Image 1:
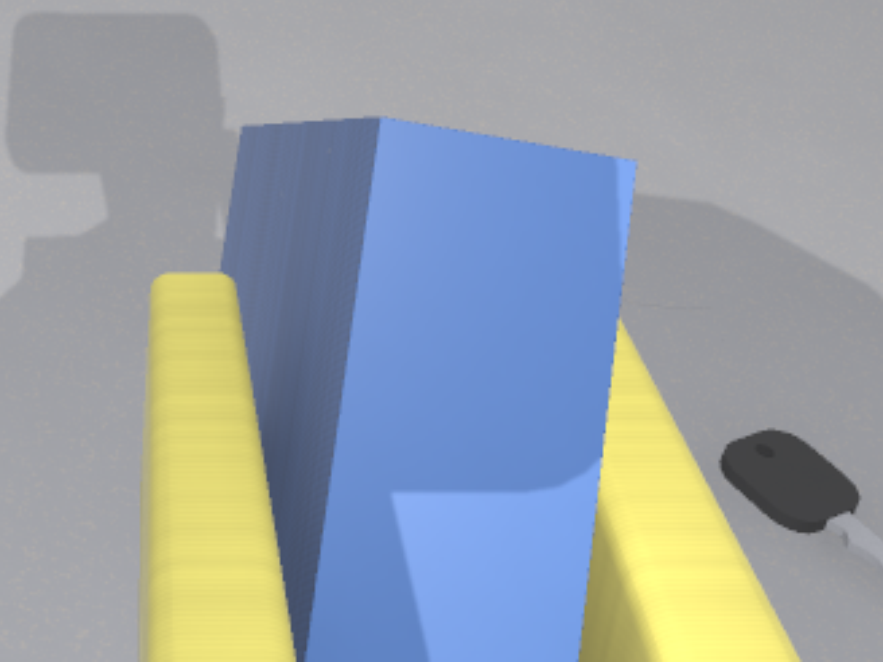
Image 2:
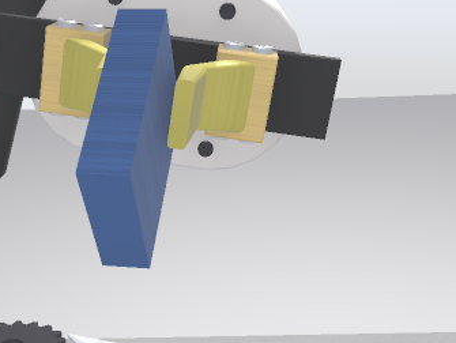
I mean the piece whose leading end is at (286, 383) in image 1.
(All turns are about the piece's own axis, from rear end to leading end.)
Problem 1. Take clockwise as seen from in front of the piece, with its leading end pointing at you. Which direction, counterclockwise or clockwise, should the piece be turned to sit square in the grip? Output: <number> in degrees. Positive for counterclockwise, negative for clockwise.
-10

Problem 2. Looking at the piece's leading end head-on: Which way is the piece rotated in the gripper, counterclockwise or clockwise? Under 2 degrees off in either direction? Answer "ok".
Counterclockwise

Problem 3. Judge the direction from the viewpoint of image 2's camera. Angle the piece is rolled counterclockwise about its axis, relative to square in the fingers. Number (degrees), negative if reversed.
10
